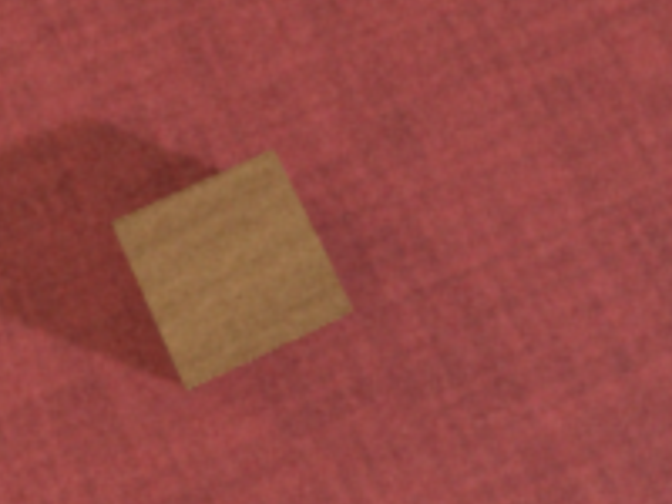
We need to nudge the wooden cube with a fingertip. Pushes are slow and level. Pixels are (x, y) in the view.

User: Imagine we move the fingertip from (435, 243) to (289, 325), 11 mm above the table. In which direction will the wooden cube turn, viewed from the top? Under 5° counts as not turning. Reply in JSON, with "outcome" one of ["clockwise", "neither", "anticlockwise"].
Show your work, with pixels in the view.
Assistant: In the view, it goes mostly left.
The center of mass is at (229, 276).
The push's line passes below the center of mass.
Pushing left, below the center of mass, turns it clockwise.
Answer: {"outcome": "clockwise"}
